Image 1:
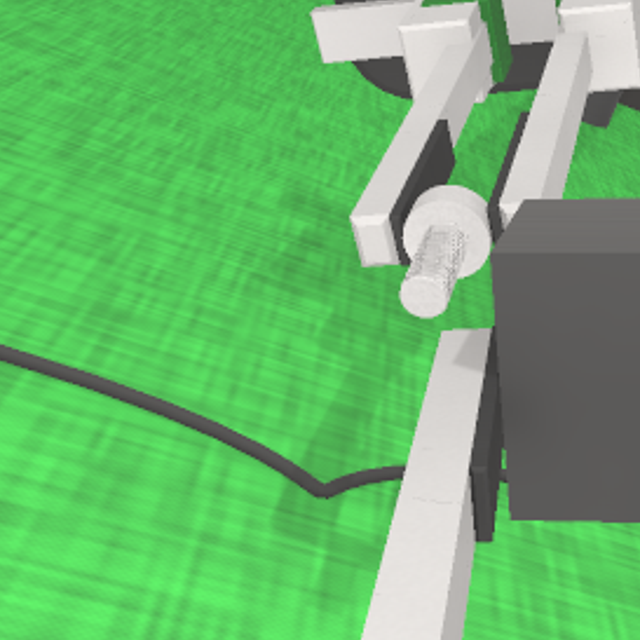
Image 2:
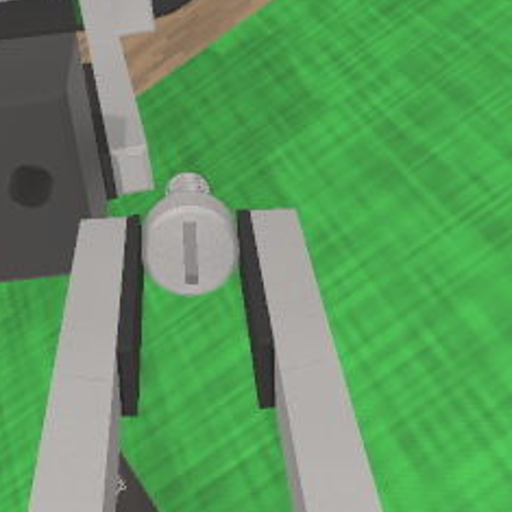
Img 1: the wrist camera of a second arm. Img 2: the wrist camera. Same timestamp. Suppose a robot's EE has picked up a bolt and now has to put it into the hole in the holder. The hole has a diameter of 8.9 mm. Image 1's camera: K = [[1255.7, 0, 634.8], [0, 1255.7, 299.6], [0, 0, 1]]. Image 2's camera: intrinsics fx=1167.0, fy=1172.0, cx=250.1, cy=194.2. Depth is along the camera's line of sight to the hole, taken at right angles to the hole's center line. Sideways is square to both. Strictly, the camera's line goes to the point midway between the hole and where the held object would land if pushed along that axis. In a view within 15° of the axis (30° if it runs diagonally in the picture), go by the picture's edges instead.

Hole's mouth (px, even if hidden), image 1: [594, 309]
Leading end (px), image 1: [423, 298]
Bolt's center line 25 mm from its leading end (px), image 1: [452, 226]
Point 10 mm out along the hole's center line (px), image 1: [602, 286]
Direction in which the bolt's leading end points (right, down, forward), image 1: [-0.06, 0.51, -0.86]
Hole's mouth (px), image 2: [30, 186]
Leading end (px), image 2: [187, 192]
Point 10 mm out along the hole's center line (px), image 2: [24, 215]
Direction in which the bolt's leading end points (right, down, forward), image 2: [-0.07, -0.35, 0.93]
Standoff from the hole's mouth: 7 mm
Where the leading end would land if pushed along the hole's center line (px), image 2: [187, 173]
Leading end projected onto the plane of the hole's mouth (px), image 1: [412, 313]
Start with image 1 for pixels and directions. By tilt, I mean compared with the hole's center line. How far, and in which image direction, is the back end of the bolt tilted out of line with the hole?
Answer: 6° to the left
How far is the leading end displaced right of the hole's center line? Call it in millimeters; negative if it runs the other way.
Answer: -24
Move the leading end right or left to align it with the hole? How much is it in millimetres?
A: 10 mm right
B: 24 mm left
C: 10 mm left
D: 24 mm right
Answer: D
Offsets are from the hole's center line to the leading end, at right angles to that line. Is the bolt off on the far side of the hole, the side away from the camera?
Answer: Yes
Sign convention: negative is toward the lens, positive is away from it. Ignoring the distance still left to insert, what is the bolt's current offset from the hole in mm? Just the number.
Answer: 15
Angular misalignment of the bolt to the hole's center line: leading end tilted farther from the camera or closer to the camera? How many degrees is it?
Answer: Farther, 8°
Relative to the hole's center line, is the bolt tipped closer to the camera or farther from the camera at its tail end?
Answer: Closer
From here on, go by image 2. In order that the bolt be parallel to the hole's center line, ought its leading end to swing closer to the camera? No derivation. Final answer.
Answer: Yes
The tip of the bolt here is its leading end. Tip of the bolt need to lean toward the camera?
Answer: Yes
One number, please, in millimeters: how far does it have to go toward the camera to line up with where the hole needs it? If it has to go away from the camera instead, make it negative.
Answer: -6 mm
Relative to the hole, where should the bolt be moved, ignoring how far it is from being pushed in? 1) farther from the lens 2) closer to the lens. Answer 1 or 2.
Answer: 1
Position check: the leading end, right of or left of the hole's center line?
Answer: Right
